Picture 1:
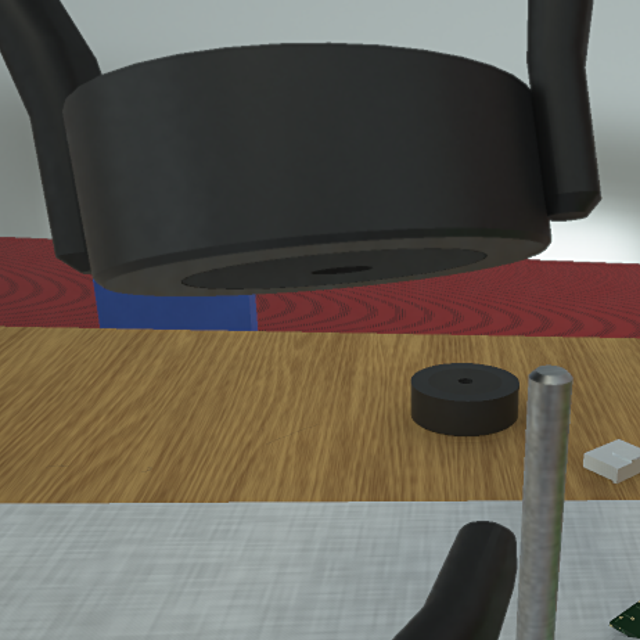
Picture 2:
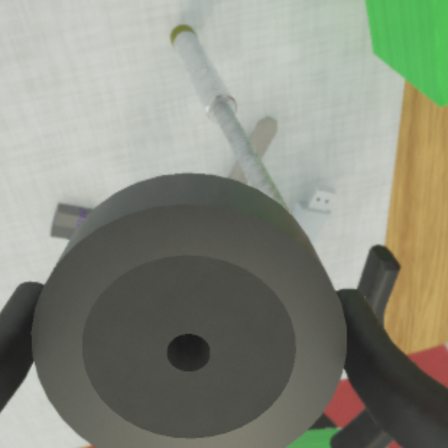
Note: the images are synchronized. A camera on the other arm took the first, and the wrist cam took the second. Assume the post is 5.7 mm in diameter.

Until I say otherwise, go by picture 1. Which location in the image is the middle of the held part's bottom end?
[342, 270]
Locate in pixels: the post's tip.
[551, 370]
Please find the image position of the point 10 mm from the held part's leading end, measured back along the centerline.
[329, 187]
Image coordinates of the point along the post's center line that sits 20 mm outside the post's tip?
[560, 214]
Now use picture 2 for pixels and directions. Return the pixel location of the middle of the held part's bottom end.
[189, 299]
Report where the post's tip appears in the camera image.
[296, 248]
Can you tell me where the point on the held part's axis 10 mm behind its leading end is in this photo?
[189, 326]
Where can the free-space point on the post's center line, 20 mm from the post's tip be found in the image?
[333, 316]
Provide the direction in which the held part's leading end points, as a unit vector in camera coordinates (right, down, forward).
[0.01, -0.34, 0.94]
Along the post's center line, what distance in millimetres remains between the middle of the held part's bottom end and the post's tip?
10.8 mm
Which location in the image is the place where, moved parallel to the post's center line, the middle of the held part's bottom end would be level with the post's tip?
[179, 262]
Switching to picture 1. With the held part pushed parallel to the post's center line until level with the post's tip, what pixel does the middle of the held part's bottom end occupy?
[345, 353]
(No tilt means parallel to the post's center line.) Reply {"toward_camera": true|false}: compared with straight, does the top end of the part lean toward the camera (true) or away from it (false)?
{"toward_camera": false}
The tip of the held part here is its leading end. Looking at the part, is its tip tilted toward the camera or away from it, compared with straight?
toward
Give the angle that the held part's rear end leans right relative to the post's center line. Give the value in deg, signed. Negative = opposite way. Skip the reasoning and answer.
-9
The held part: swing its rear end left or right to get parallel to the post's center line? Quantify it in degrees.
9 degrees right
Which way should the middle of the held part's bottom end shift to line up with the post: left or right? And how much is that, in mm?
25.7 mm right
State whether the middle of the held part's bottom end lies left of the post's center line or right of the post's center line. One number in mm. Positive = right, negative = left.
-25.7
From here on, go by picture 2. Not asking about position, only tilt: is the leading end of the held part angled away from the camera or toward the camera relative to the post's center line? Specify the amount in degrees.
21 degrees away
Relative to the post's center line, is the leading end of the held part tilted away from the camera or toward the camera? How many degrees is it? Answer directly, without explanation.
21 degrees away
